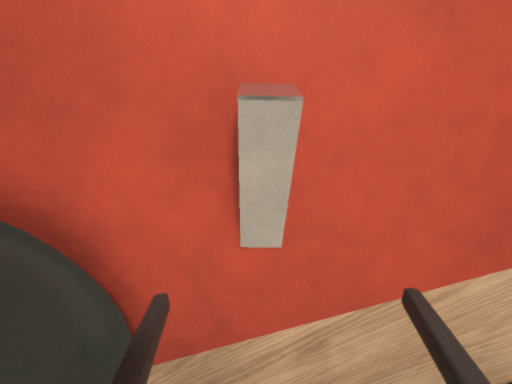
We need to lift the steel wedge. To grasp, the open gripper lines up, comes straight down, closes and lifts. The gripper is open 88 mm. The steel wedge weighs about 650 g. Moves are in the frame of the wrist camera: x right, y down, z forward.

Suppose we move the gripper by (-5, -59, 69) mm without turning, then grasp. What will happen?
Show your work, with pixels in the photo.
Open fingertips: (193, 162) and (340, 158)
Their height above the table: 17 mm
Way in: clear.
The fingers overlap it by 13 mm from their tips.
Width at the pads: 30 mm
Once gripped, the pads press on it head-on.
Weight: about 650 g
Center of mass: (265, 158), 1 mm horizontally from the middle of where it's gripped
The pads can hold that.
Answer: It's held firmly, and lifts cleanly.

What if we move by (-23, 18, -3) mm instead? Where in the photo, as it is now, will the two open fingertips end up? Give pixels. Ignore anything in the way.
(104, 352) and (344, 347)

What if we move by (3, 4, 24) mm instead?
(191, 289) and (384, 285)

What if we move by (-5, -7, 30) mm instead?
(176, 262) and (362, 258)

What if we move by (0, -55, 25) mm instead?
(184, 160) and (376, 156)
